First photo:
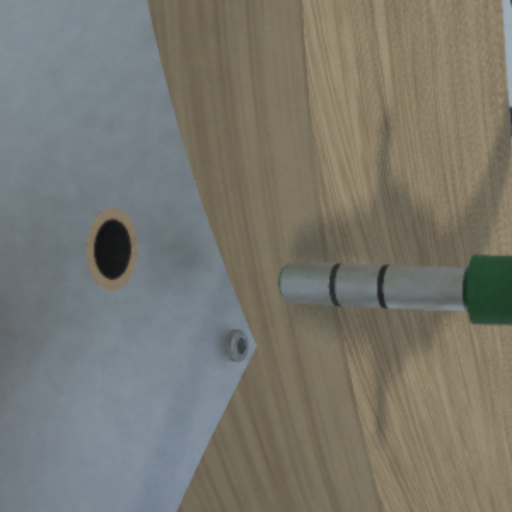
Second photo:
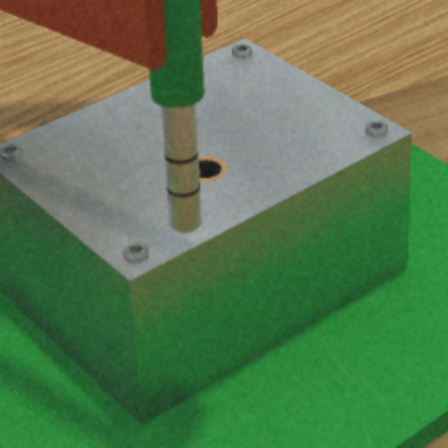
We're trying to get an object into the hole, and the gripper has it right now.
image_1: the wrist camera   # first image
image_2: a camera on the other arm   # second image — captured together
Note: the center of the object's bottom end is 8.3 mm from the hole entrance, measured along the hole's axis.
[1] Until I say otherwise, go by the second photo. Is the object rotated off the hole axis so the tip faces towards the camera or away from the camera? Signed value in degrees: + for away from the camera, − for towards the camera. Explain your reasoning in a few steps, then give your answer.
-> If it were straight, the object would be seen about 53° from end-on
It's seen about 53° from end-on
Its tail end leans 53 - 53 = 0°
So: 0
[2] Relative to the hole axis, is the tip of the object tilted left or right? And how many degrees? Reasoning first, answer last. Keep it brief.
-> Tip at [185, 226]
30 mm back along its center line: [177, 93]
If it were straight, that would be at [177, 93]
The difference has a component of 0.0 px left
At about 5.46 px/mm, that's 0.0 / 5.46 = 0.0 mm
Its tail end leans asin(0.0 / 30) = 0° that way
So: 0°
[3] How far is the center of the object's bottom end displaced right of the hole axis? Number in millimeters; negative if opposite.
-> -4.7
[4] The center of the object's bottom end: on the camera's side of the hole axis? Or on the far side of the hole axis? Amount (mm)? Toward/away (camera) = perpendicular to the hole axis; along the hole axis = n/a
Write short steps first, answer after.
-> The second photo: tip at [185, 226], hole at [205, 169]
The first photo: tip at [284, 282], hole at [112, 249]
Let g be the gap along the axis, d the offset away from the second photo's camera, and s the offset to the right in the second photo
s ≈ -4.7 mm
In the second photo it looks -10.7 mm out along the axis: 0.82 g + 0.57 d + 0.01 s = -10.7
In the first photo it looks 27.0 mm out along the axis: 0.74 g - 0.67 d - 0.02 s = 27.0
Solving: g = 8.4 mm, d = -30.8 mm
So: 30.8 mm to the camera's side
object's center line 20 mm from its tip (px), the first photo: [406, 287]
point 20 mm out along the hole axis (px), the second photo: [201, 89]
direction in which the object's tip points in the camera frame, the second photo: [0.03, 0.89, 0.45]
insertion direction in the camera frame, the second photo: [0.03, 0.89, 0.45]
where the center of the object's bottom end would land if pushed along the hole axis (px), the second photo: [187, 260]
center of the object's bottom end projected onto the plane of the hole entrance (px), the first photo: [240, 279]
